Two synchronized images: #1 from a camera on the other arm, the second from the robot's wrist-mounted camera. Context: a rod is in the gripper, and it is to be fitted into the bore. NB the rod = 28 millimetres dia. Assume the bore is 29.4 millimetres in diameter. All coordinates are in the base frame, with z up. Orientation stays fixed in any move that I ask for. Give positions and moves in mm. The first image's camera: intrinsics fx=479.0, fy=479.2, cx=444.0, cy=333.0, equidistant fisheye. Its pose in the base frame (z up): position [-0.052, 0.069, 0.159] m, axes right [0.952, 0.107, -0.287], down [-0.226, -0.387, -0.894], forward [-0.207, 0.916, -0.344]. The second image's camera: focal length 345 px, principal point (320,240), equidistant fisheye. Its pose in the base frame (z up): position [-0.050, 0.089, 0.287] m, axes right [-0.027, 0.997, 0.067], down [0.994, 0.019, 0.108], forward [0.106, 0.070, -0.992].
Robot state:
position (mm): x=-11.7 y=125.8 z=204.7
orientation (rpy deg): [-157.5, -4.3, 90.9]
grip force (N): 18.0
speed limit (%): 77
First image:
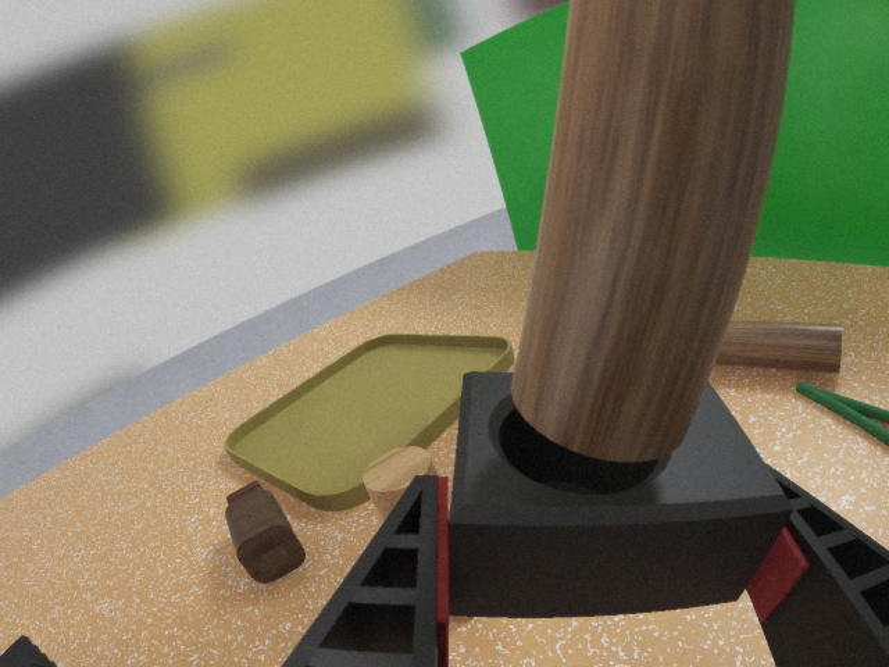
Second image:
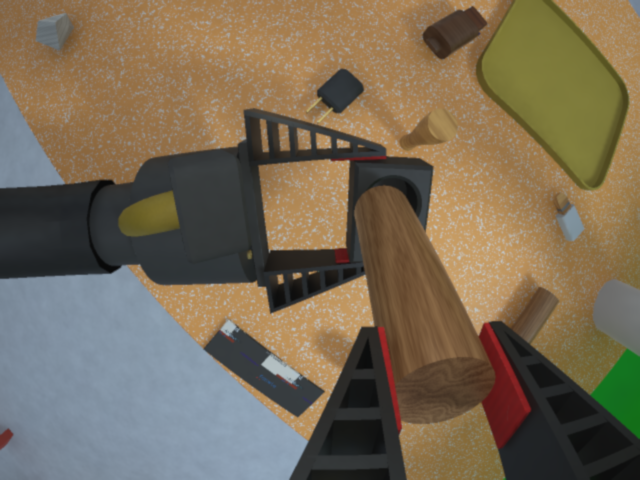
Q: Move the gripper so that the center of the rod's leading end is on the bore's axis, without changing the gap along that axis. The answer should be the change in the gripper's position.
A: x=-0.2 y=7.6 z=0.4

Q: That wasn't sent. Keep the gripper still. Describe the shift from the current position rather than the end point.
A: x=0.0 y=0.0 z=0.0
